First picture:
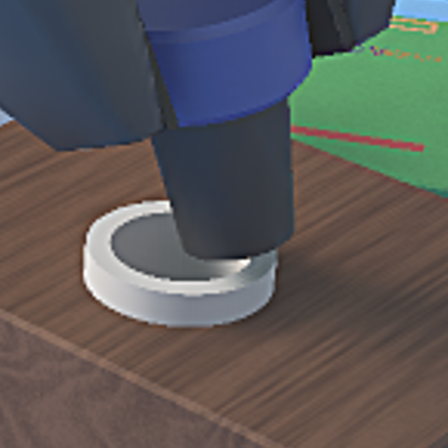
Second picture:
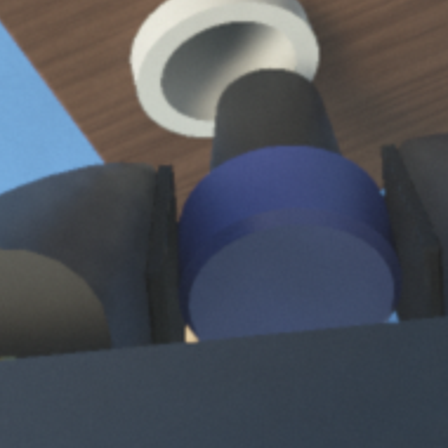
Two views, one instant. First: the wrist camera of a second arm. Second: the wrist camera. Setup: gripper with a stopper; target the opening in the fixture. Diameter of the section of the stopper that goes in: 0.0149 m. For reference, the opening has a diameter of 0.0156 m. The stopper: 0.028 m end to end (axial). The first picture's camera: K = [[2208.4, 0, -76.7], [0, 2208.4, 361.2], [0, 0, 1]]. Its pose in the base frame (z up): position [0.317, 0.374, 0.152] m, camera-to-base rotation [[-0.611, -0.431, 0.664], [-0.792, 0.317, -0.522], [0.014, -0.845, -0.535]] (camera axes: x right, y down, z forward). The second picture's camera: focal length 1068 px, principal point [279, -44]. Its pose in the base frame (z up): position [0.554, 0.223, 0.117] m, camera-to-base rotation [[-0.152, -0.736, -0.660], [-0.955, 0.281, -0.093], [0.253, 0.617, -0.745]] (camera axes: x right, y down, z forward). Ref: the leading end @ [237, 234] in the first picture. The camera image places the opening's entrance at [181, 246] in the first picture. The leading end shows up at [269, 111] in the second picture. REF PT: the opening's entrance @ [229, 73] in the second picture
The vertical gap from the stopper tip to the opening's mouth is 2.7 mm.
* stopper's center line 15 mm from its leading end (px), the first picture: [216, 107]
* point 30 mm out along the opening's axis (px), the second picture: [300, 301]
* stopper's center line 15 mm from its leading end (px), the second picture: [280, 203]
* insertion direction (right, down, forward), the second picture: [-0.25, -0.62, 0.75]
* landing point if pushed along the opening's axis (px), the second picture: [263, 94]
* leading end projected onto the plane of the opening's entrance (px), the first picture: [235, 256]
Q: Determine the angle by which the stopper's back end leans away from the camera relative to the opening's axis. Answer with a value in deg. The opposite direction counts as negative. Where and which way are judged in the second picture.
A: -11.4
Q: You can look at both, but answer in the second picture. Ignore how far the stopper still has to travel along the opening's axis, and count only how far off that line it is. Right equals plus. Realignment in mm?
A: -3.0 mm
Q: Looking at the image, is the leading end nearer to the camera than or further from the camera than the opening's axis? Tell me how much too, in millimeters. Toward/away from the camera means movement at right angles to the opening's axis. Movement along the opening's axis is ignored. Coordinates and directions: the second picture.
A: 5.3 mm further
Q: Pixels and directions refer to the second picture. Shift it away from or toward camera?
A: Toward
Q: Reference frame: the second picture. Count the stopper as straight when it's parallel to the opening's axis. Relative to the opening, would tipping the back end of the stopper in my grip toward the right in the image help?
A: Yes
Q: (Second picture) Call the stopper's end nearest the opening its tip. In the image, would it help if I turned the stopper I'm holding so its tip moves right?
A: No
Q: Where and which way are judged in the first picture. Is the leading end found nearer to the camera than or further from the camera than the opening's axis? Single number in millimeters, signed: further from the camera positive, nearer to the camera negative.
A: -1.3
